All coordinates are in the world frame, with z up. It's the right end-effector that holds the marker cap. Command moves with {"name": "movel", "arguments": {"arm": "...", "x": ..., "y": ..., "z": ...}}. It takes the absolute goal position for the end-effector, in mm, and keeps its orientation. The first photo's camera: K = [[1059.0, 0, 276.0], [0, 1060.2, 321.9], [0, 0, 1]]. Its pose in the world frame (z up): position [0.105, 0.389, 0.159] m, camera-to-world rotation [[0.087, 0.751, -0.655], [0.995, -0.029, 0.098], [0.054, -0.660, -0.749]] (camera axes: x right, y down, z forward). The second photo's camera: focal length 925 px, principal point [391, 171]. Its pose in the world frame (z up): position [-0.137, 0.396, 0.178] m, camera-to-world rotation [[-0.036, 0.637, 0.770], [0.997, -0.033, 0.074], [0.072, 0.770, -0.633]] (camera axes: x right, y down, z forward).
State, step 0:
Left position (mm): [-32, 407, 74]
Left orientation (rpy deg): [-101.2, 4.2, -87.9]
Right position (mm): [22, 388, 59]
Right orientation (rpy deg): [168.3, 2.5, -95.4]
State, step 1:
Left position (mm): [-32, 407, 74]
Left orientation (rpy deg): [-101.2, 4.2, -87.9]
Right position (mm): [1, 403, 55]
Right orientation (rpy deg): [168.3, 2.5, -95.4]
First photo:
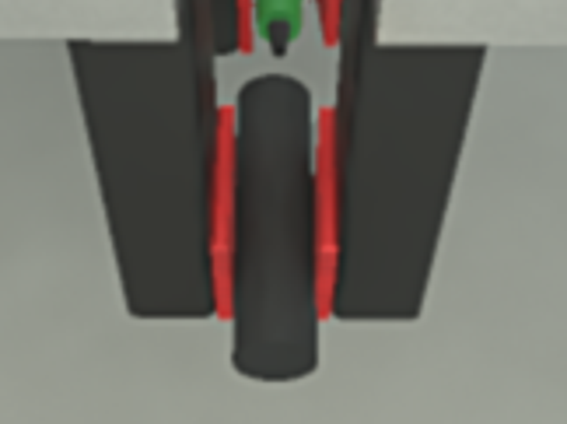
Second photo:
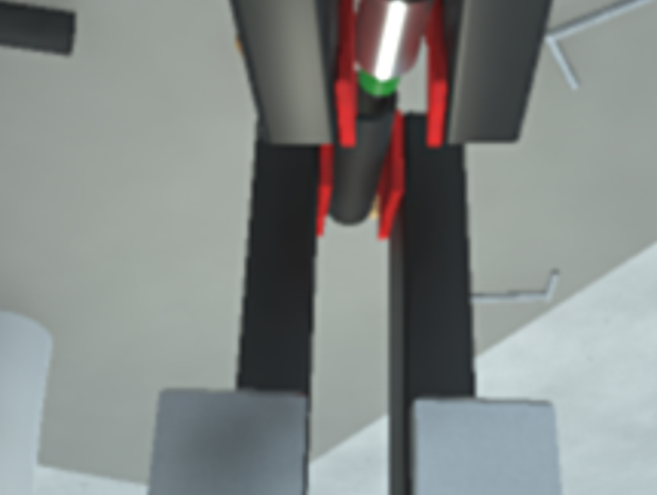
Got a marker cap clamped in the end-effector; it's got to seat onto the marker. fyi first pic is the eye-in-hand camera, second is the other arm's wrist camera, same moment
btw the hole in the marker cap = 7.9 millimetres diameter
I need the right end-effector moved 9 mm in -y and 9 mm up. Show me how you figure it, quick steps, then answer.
Now at [1, 403, 55]
Move by [0, -9, 9]
x: 1 + 0 = 1
y: 403 - 9 = 394
z: 55 + 9 = 64
Answer: {"name": "movel", "arguments": {"arm": "right", "x": 1, "y": 394, "z": 64}}
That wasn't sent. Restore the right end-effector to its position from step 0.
{"name": "movel", "arguments": {"arm": "right", "x": 22, "y": 388, "z": 59}}
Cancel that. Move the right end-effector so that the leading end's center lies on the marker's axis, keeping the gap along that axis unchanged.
{"name": "movel", "arguments": {"arm": "right", "x": 2, "y": 403, "z": 58}}
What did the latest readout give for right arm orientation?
[168.3, 2.5, -95.4]
